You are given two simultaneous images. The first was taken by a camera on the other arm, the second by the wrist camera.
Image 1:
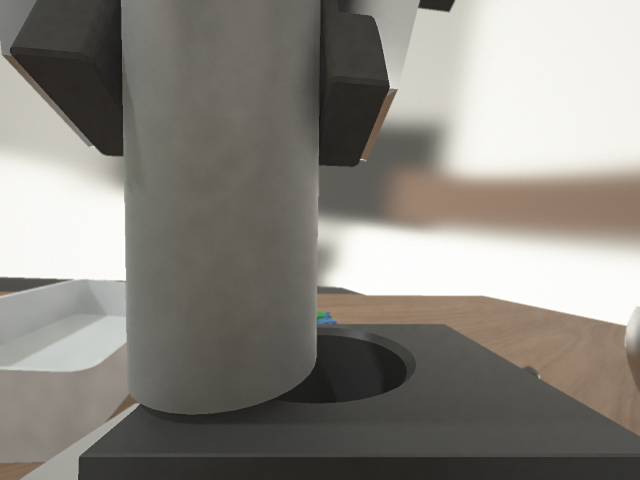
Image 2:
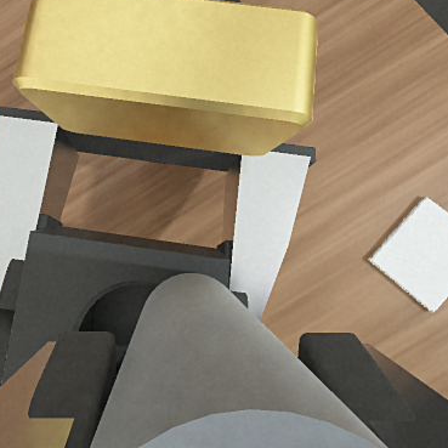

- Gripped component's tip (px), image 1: [231, 357]
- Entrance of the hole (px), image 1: [318, 352]
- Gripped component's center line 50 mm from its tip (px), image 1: [231, 45]
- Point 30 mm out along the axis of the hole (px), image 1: [318, 199]
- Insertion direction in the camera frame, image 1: [0.00, 1.00, -0.04]
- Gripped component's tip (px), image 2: [192, 328]
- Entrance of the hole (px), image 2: [135, 349]
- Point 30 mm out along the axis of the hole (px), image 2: [117, 420]
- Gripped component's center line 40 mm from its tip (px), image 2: [208, 403]
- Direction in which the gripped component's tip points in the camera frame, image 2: [0.02, 0.22, 0.98]
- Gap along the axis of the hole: 2 mm
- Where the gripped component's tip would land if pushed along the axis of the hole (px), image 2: [191, 325]
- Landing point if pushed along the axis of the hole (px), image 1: [230, 371]
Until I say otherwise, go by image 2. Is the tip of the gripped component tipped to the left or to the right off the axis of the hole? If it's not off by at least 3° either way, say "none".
none
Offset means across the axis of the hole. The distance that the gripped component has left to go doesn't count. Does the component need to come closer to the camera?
No.
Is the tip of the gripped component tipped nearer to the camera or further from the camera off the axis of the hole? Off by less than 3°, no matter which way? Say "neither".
Further
